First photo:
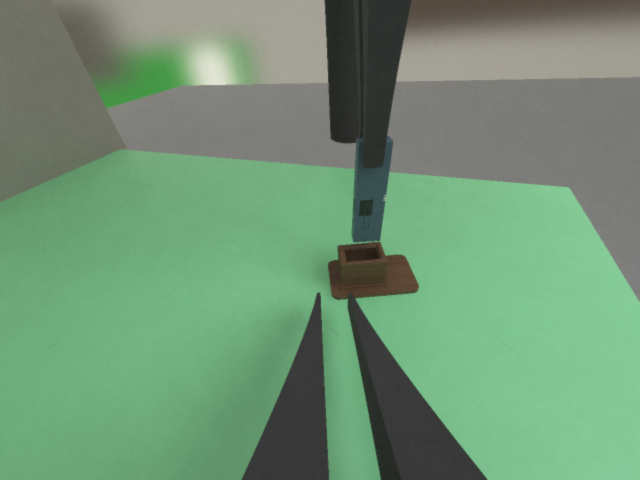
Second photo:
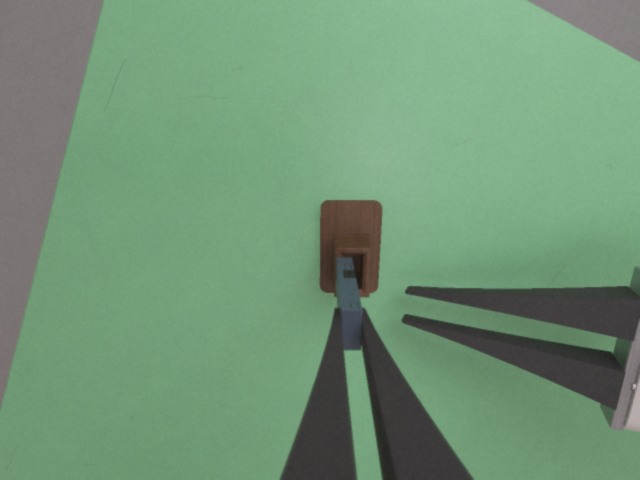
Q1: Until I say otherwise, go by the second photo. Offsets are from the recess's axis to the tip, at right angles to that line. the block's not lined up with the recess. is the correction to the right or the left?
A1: to the right
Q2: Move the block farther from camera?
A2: Yes
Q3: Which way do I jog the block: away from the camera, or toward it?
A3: away
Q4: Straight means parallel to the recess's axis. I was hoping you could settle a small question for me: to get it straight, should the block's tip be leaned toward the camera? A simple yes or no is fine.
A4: Yes
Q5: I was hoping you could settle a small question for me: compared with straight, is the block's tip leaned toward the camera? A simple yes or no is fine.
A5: No
